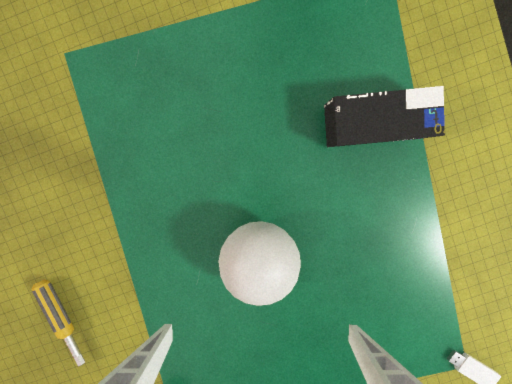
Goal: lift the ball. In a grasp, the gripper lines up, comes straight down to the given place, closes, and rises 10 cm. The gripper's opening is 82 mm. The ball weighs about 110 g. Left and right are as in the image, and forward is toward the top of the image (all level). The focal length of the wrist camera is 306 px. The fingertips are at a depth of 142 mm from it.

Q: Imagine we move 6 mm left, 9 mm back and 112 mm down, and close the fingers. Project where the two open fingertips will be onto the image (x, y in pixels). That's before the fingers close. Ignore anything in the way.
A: (204, 267) and (302, 267)

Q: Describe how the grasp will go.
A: It's held firmly, and lifts cleanly.

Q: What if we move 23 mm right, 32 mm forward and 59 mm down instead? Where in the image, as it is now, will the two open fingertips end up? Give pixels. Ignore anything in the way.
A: (232, 234) and (359, 234)

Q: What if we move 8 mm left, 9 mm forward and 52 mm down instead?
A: (183, 272) and (313, 272)
